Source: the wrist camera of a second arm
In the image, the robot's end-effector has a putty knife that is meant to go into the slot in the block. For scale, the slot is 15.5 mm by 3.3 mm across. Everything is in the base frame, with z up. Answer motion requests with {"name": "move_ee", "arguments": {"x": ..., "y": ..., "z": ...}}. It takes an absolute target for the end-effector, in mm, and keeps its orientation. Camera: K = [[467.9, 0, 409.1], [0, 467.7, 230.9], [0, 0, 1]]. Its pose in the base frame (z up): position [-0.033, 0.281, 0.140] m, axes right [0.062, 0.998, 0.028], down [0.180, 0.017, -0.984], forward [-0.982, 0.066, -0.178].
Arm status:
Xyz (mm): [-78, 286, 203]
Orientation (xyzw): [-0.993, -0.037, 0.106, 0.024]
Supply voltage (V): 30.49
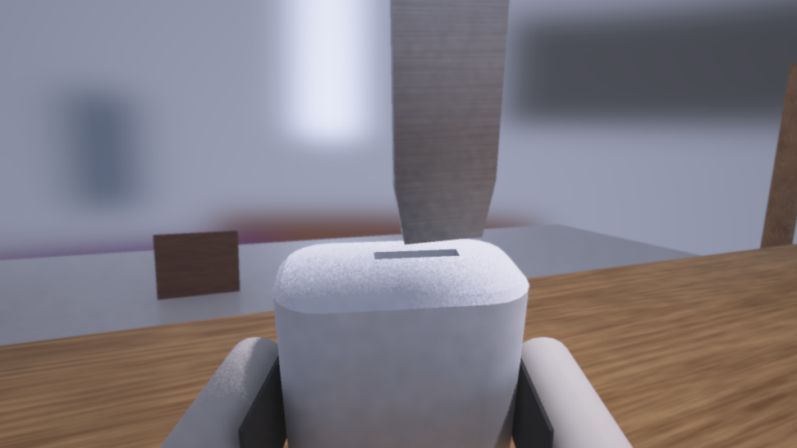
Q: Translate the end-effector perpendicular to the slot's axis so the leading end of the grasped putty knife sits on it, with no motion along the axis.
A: {"name": "move_ee", "arguments": {"x": -98, "y": 284, "z": 207}}

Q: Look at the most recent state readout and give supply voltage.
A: 30.49 V

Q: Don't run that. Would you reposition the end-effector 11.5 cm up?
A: {"name": "move_ee", "arguments": {"x": -78, "y": 286, "z": 318}}
